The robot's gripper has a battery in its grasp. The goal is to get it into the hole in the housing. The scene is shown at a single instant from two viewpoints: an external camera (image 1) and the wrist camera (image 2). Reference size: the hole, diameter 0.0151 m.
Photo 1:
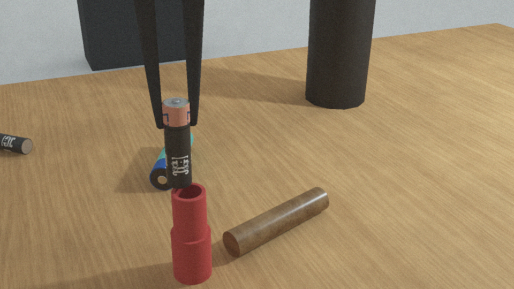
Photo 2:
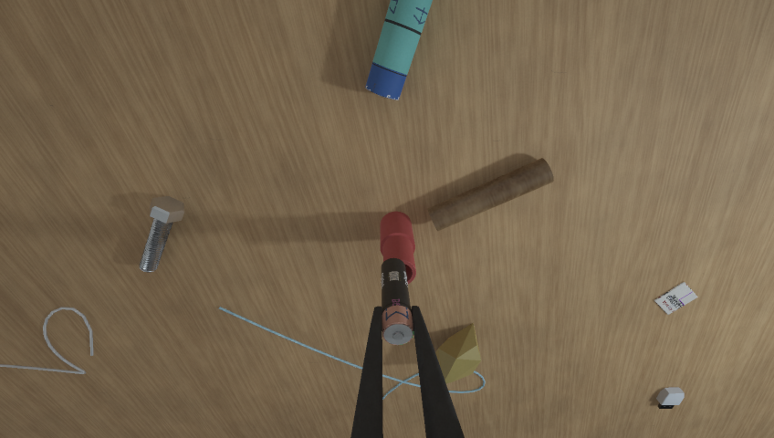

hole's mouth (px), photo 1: (188, 191)
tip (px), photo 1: (179, 182)
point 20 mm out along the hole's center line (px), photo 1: (186, 160)
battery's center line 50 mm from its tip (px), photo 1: (175, 101)
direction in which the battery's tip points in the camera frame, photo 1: [-0.03, 0.88, 0.47]
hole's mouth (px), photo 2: (399, 273)
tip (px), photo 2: (393, 267)
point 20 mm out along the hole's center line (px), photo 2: (401, 296)
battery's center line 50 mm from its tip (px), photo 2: (398, 334)
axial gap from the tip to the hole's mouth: 2.6 mm
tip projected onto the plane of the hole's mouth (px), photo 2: (393, 265)
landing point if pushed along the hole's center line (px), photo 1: (179, 186)
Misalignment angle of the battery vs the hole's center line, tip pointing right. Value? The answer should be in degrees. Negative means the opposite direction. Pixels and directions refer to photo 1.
-0.7
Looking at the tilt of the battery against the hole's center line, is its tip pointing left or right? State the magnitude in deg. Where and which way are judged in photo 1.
left, 0.7°
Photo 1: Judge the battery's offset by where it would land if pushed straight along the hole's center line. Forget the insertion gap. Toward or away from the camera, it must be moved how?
Toward the camera
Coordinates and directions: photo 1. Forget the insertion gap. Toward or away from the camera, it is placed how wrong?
Too far away from the camera
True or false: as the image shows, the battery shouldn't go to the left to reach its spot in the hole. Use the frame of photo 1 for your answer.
True
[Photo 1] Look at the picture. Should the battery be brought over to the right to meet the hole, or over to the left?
right
